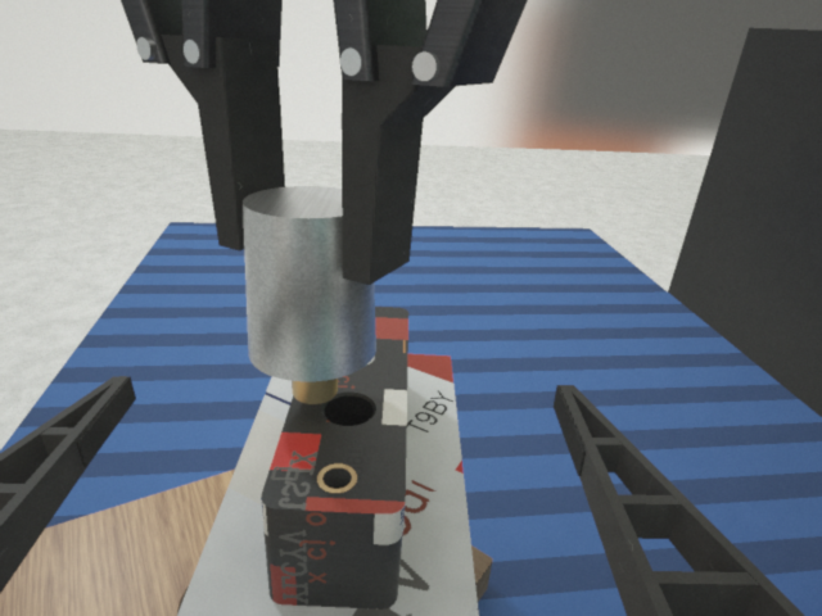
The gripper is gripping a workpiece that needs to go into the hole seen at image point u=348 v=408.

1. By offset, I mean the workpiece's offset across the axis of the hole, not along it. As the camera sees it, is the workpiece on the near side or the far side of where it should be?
the far side
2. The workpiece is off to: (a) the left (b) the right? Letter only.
a
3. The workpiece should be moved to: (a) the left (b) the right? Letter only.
b
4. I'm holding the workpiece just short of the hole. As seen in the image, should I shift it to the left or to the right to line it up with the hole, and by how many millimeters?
To the right, 9 mm
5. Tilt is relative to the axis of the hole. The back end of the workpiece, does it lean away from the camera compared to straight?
Yes
